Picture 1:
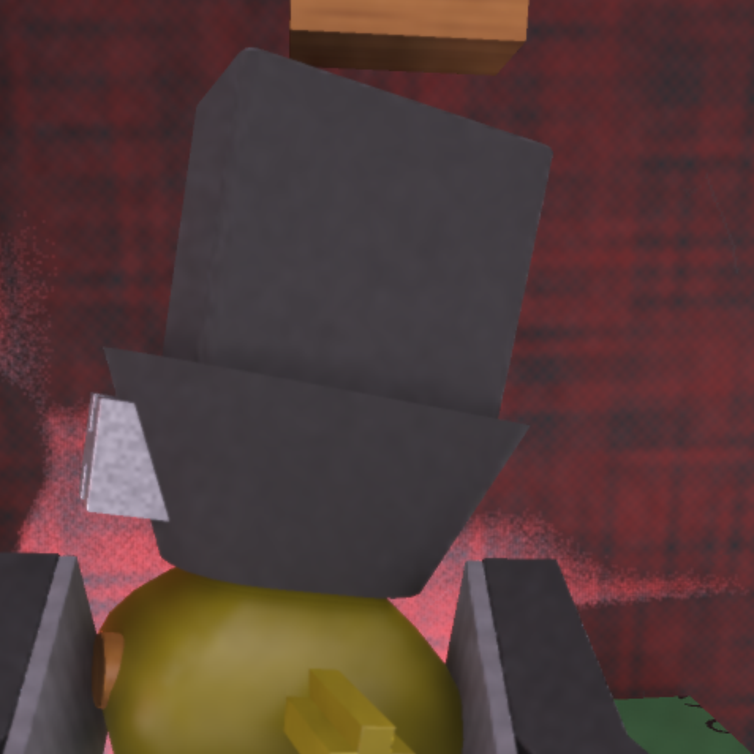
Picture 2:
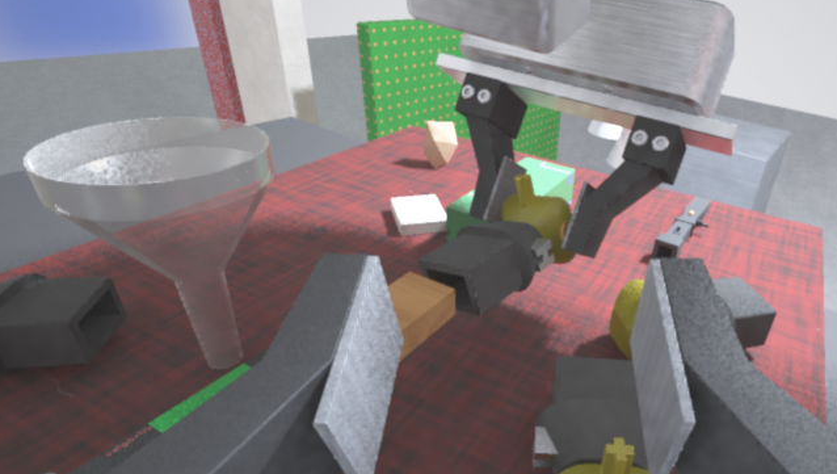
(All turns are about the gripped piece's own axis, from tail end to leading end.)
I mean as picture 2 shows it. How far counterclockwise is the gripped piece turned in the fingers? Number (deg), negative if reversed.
+18

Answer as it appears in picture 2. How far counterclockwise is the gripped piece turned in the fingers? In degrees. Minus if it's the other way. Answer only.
+18

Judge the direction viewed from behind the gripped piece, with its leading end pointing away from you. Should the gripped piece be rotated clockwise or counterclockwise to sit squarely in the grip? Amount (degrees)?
Counterclockwise, 18 degrees
